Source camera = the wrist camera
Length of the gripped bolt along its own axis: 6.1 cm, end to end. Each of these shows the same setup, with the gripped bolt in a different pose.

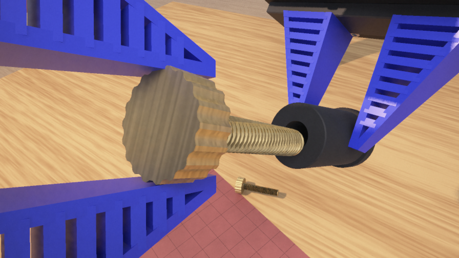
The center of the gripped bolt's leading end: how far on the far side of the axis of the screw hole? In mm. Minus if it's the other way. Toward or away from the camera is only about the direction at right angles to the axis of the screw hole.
-0.4

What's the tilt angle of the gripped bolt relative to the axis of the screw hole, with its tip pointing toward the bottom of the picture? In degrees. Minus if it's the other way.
+3.3

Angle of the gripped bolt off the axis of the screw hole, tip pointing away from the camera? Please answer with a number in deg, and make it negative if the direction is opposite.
+7.5

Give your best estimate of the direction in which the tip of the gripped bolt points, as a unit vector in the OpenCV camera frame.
[0.60, 0.09, 0.80]

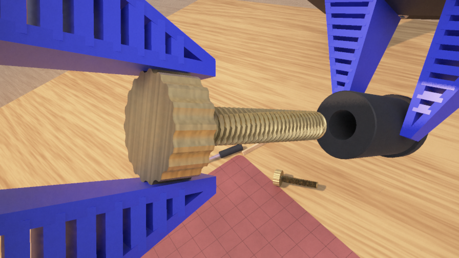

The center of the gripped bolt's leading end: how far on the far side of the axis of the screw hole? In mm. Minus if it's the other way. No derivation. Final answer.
+3.1

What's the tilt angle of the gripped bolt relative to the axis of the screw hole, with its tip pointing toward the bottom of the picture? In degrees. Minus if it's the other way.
-0.9

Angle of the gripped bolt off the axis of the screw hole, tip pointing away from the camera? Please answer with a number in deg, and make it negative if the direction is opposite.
+2.2

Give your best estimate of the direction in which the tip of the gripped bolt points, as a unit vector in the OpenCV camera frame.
[0.75, -0.02, 0.66]

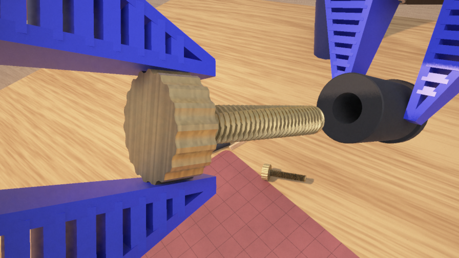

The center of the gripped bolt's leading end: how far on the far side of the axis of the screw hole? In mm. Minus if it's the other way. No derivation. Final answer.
+6.9

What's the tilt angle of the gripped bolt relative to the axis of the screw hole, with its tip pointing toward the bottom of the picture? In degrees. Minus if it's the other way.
-2.2

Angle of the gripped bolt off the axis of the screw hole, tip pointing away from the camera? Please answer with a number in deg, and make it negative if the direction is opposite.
+0.2

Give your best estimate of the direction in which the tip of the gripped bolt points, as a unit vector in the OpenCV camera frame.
[0.74, -0.05, 0.67]

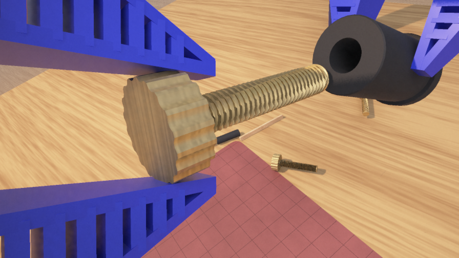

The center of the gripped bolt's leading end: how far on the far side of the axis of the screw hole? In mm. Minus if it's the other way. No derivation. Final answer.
+6.8

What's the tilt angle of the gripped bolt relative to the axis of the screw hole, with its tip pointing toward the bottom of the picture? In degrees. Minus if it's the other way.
-15.7

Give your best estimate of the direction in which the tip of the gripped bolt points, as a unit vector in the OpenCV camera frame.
[0.75, -0.29, 0.59]

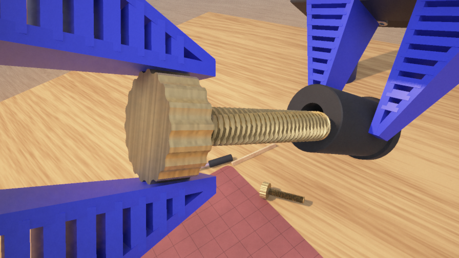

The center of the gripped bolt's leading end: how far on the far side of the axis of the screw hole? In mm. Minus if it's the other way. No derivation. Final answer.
-5.9

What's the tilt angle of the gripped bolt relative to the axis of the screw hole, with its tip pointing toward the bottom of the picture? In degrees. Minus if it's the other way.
-5.8

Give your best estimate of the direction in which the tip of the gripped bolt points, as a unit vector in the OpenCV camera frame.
[0.77, -0.01, 0.63]

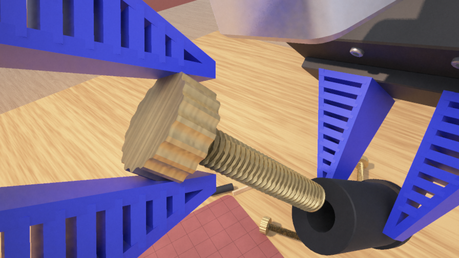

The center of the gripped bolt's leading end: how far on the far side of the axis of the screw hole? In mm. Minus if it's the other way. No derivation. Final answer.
+0.5

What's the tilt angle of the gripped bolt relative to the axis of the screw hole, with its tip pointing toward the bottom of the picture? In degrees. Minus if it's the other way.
+14.8

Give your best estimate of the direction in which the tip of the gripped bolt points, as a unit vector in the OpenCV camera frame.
[0.71, 0.40, 0.57]

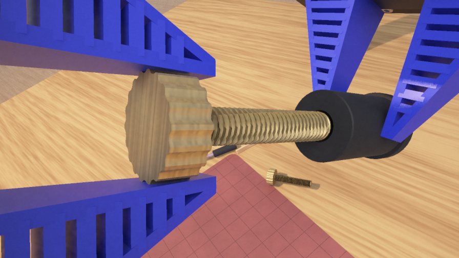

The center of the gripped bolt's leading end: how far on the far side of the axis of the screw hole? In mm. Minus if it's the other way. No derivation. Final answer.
0.0

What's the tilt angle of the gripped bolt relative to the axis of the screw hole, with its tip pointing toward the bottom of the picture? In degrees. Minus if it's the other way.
0.0

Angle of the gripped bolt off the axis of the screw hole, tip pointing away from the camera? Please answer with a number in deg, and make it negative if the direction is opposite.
0.0

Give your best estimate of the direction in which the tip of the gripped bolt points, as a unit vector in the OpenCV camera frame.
[0.77, -0.01, 0.63]

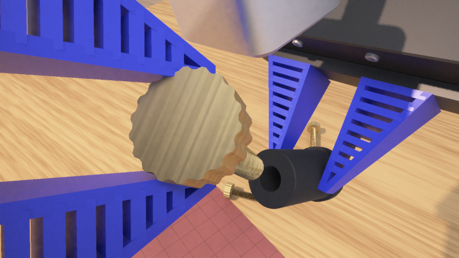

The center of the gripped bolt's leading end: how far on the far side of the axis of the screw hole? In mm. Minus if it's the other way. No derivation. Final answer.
-1.1

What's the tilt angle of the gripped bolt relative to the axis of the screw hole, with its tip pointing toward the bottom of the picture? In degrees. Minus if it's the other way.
+8.1

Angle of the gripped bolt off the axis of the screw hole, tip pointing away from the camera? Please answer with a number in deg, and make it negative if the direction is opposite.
+28.2

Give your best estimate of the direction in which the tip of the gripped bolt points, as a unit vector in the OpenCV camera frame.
[0.27, 0.26, 0.93]
